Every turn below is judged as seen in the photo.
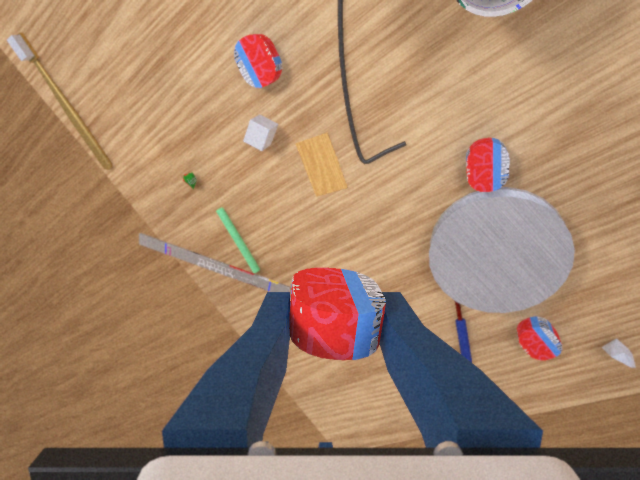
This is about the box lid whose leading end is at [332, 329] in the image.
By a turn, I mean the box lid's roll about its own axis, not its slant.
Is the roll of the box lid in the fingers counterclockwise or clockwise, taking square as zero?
Counterclockwise
